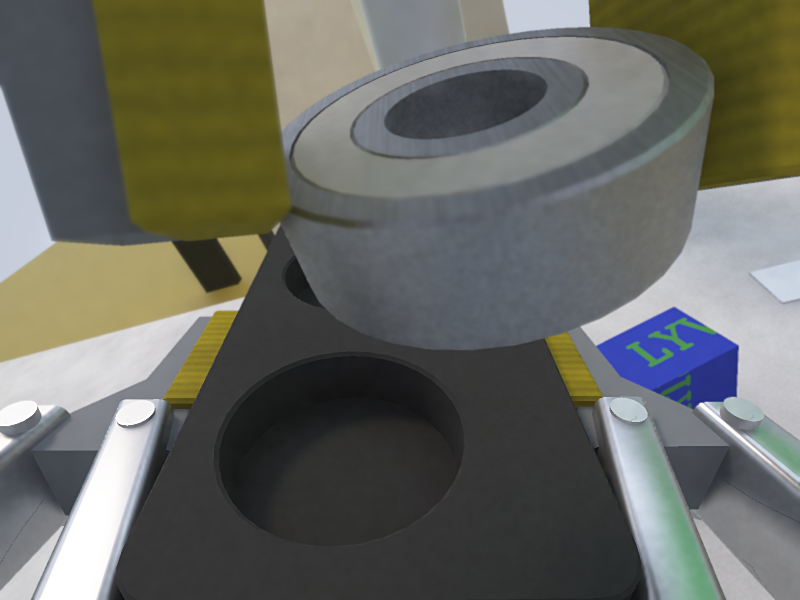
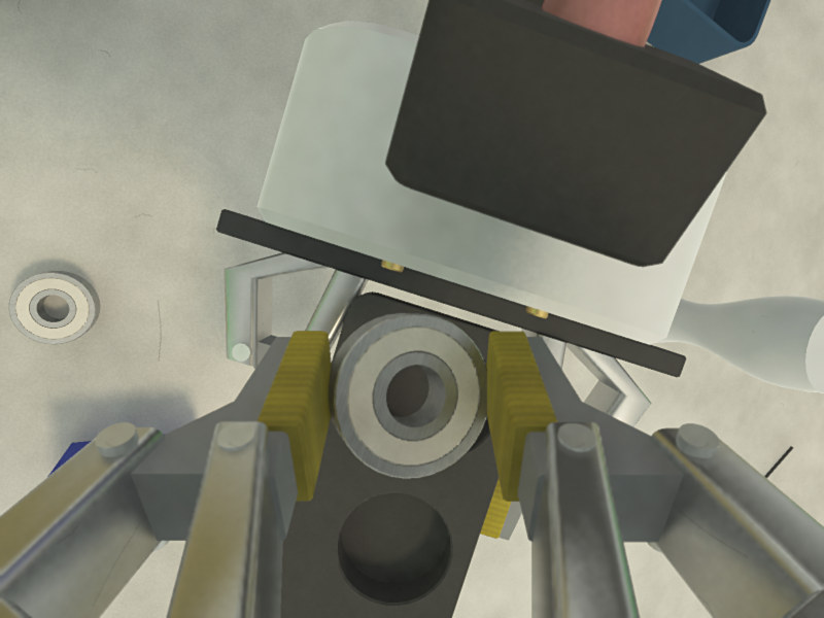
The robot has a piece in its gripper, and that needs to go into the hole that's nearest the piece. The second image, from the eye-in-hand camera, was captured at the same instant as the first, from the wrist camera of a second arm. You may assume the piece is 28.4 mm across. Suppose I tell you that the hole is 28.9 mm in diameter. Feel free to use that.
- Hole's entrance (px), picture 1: [344, 428]
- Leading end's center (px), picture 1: [480, 212]
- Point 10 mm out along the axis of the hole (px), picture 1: [339, 364]
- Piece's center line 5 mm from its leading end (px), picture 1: [470, 152]
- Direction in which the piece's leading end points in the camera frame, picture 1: [0.24, 0.73, 0.63]
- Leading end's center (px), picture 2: [402, 388]
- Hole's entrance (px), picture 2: [442, 399]
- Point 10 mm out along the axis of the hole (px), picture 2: [446, 410]
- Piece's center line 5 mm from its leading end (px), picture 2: [410, 392]
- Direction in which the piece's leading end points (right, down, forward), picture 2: [-0.30, 0.00, 0.95]
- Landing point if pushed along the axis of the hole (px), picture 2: [401, 361]
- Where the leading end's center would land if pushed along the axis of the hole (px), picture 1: [454, 469]
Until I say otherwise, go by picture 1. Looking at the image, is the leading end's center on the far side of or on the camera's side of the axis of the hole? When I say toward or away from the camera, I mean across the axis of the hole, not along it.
Camera's side
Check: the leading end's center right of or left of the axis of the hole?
Right
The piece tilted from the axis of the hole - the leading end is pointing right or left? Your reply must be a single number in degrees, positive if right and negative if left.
14
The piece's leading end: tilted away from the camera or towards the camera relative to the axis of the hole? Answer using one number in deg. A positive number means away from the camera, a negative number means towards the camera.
9
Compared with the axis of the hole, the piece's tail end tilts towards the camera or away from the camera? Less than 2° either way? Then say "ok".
Towards
